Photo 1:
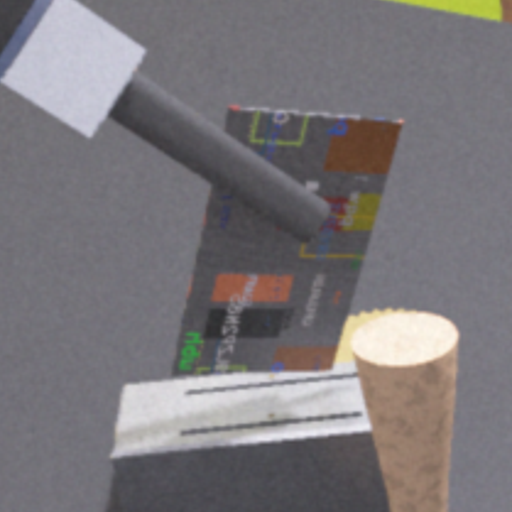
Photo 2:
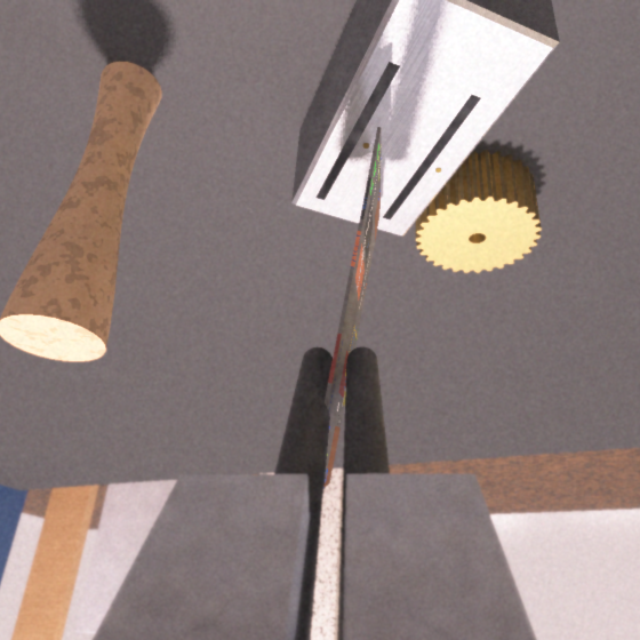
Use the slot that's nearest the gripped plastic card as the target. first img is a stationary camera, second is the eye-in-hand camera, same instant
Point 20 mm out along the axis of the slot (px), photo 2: (349, 193)
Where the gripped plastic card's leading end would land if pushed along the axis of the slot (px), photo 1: (259, 412)
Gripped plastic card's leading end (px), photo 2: (379, 177)
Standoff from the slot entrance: 14 mm
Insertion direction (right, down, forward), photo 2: [0.04, -0.88, 0.48]
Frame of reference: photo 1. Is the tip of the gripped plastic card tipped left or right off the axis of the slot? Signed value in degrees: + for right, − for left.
-20
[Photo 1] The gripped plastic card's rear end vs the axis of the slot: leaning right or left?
Right
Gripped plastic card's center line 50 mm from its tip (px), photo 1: (289, 229)
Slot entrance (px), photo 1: (271, 423)
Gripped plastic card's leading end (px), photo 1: (253, 373)
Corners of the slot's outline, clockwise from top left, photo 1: (180, 430), (361, 411), (362, 416), (179, 435)
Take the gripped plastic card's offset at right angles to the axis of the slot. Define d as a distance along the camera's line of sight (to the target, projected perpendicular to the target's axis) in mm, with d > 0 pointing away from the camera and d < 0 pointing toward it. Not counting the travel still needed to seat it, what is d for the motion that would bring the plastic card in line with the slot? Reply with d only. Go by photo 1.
-7
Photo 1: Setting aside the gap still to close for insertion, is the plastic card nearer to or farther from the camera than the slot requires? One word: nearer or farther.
farther
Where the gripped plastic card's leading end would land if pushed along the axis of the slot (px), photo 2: (380, 139)
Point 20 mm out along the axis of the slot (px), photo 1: (262, 367)
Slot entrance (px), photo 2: (352, 140)
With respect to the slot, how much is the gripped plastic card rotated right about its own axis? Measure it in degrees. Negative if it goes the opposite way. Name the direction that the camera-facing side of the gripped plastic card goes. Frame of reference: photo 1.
23
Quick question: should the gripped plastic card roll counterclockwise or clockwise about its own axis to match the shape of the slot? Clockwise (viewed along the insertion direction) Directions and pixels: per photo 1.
Clockwise
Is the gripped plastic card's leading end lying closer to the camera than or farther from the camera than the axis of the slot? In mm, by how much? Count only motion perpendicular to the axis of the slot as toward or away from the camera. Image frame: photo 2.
Closer, 1 mm
